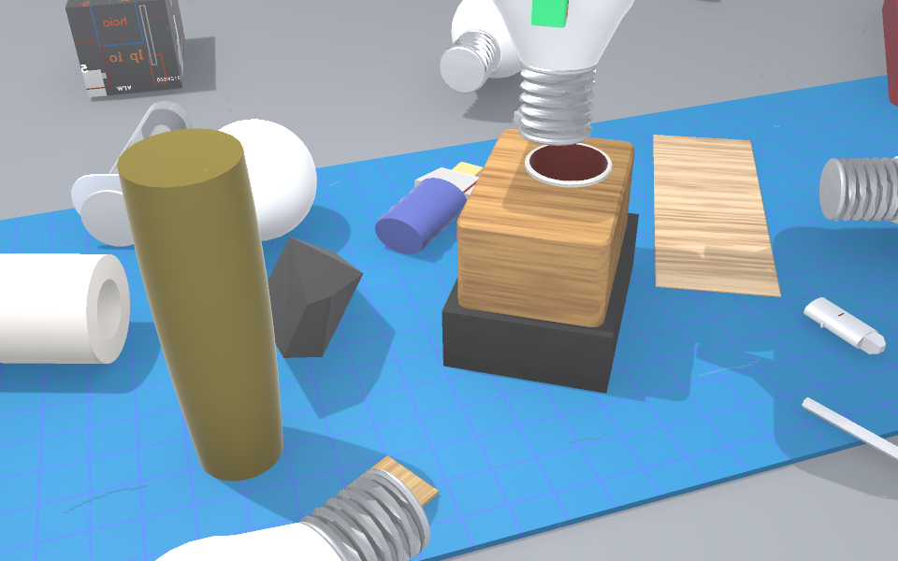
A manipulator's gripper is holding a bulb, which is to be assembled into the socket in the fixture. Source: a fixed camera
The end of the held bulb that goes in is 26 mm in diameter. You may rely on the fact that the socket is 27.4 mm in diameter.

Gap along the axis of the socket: 9.6 mm
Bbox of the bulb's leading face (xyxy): [520, 123, 588, 145]
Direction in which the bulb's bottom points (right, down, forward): [-0.01, 0.88, 0.47]
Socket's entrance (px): (568, 161)
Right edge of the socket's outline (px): (607, 163)
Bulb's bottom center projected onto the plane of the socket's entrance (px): (553, 158)
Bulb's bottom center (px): (554, 134)
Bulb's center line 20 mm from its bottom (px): (557, 77)

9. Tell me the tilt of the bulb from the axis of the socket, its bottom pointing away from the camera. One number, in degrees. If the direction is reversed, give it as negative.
-7.8

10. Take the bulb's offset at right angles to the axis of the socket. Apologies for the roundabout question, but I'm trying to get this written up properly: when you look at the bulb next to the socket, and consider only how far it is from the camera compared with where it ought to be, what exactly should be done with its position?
Move it closer to the camera
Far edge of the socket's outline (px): (569, 143)
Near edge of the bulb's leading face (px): (553, 145)
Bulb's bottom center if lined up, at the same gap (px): (570, 137)
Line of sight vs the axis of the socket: 61.5°
